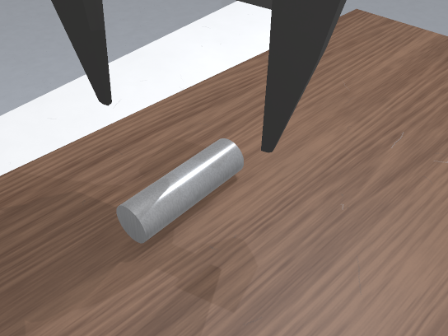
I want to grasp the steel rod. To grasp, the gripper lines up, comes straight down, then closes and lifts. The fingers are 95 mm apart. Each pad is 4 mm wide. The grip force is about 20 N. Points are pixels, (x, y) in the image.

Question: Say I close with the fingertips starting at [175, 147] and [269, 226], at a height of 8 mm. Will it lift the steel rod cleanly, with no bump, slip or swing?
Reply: Yes
